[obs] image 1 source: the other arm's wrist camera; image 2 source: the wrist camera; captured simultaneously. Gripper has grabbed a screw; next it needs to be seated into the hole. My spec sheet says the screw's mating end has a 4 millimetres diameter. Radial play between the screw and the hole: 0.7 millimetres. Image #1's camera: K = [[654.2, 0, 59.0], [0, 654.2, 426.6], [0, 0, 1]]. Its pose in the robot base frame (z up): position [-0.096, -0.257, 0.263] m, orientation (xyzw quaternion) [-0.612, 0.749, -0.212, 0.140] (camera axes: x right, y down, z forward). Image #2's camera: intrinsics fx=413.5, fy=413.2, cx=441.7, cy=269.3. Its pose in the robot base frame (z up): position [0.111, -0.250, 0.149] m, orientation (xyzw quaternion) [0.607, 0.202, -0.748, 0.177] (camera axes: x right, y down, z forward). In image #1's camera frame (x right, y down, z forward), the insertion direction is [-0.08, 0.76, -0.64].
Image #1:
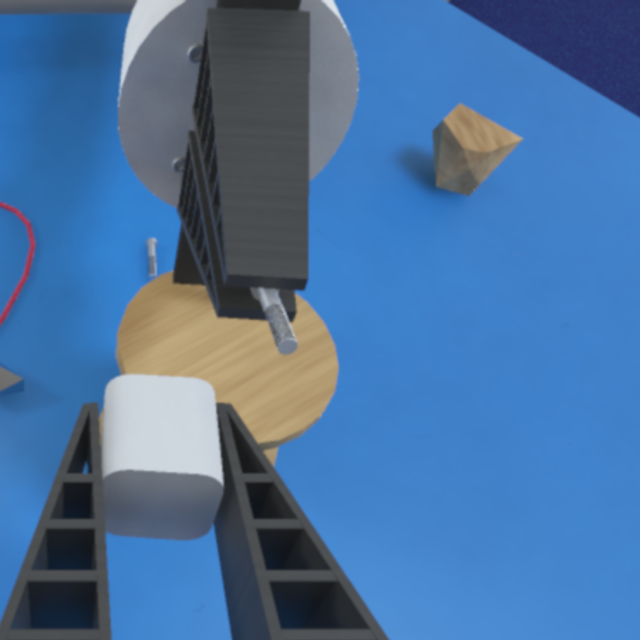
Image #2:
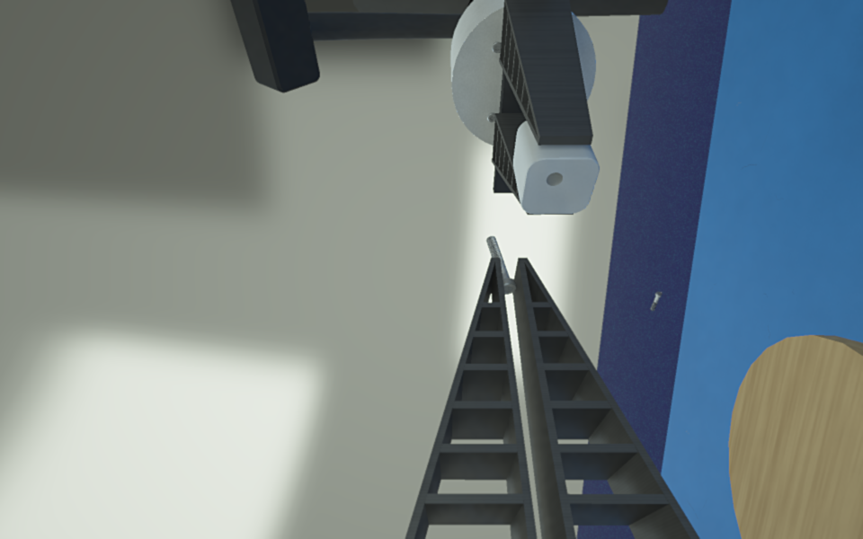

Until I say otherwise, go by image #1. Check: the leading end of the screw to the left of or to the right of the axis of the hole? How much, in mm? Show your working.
Tip at (287, 347), hole at (140, 405)
Gap along the axis ≈ 0.4 mm
Pushed straight in, it lands at (287, 348)
Its miss has a component of 151.6 px to the right
Scale that way ≈ 4.9 px/mm
Offset = 151.6 / 4.9 = 30.9 mm
Answer: 30.9 mm right
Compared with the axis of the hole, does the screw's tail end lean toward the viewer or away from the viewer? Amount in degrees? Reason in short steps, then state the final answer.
Tip at (287, 347)
20 mm back along its center line: (268, 295)
If it were straight, that would be at (274, 284)
The difference has a component of 10.3 px away from the viewer
At about 3.62 px/mm, that's 10.3 / 3.62 = 2.8 mm
Its tail end leans asin(2.8 / 20) = 8° that way, so its tip points toward the viewer
Answer: 8° away
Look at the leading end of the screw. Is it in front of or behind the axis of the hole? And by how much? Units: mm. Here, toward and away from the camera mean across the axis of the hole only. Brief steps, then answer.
Image #1: tip at (287, 347), hole at (140, 405)
Image #2: tip at (490, 239), hole at (554, 179)
Let g be the gap along the axis, d the offset away from image #1's camera, and s the offset to the right in image #1
s ≈ 31.0 mm
In image #1 it looks 11.5 mm out along the axis: 0.74 g - 0.66 d + 0.1 s = 11.5
In image #2 it looks 13.9 mm out along the axis: 0.62 g + 0.47 d + 0.63 s = 13.9
Solving: g = 0.3 mm, d = -12.4 mm
Answer: 12.4 mm in front
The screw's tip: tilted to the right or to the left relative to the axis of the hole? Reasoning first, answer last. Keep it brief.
Tip at (287, 347)
20 mm back along its center line: (268, 295)
If it were straight, that would be at (274, 284)
The difference has a component of 6.2 px to the left
At about 4.8 px/mm, that's 6.2 / 4.8 = 1.3 mm
Its tail end leans asin(1.3 / 20) = 4° that way, so its tip points to the right
Answer: right
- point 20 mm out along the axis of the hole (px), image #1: (140, 343)
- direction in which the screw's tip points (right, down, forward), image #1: [-0.05, 0.66, -0.75]
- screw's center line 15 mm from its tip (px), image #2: (500, 267)
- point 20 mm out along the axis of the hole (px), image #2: (566, 219)
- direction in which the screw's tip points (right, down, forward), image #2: [-0.15, -0.72, 0.68]
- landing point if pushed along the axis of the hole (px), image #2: (490, 238)
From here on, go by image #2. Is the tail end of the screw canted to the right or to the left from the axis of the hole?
right
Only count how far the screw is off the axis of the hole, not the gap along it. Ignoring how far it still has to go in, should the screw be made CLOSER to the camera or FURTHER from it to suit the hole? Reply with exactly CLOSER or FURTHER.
CLOSER
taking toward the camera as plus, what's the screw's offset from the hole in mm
-21.3 mm
